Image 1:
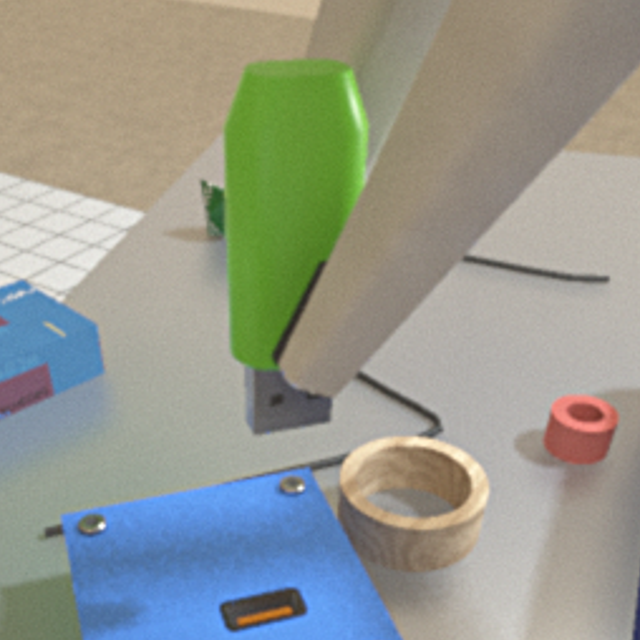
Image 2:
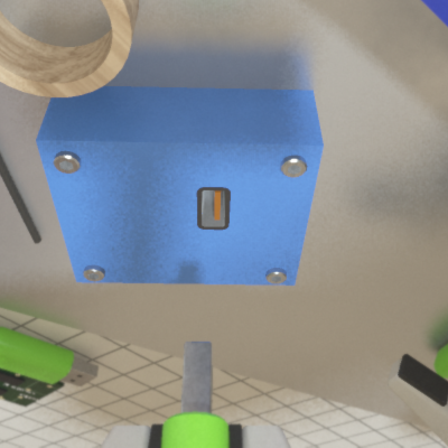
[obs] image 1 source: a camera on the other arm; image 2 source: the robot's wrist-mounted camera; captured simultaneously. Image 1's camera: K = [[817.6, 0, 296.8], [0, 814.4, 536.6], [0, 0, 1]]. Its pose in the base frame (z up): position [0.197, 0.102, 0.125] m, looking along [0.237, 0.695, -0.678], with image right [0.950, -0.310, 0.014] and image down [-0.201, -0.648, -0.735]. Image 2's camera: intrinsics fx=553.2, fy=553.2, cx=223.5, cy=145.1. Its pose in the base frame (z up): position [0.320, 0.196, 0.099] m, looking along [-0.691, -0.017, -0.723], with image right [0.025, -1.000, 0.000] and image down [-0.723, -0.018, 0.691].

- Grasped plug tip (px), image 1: (288, 421)
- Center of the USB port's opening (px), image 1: (263, 608)
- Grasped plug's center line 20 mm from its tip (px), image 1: (291, 295)
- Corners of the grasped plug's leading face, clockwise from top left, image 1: (244, 420), (321, 407), (331, 423), (254, 437)
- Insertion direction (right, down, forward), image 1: [-0.01, 0.73, 0.68]
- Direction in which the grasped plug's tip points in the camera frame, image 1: [-0.03, 0.74, 0.67]
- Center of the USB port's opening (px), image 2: (213, 209)
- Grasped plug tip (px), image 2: (199, 358)
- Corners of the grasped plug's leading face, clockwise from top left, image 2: (184, 341), (211, 341), (212, 374), (187, 374)
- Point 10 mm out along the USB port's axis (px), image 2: (212, 245)
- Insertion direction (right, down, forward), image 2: [0.00, -0.69, 0.72]
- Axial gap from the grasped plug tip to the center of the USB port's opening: 37 mm
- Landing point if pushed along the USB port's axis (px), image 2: (204, 194)
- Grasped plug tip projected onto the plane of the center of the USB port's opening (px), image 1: (287, 594)

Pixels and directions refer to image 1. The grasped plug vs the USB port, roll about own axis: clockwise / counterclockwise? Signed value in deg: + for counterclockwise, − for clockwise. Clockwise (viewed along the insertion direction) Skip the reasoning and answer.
+1

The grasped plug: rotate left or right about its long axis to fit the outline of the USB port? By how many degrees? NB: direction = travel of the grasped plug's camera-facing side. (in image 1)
1 degree left

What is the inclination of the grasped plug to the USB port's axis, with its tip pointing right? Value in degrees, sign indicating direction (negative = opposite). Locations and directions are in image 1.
-1

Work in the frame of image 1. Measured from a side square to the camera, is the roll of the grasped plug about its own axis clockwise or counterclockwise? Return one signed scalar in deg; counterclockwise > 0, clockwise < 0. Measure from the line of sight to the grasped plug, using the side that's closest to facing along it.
+20

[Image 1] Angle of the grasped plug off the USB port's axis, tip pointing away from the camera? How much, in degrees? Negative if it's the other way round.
0

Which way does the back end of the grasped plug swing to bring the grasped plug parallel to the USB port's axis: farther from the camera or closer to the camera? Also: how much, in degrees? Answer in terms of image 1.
0 degrees

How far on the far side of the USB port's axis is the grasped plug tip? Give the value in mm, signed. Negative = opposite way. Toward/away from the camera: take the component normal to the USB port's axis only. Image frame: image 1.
+3

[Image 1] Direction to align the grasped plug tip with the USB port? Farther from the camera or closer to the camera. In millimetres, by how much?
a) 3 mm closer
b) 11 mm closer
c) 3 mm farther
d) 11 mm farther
a
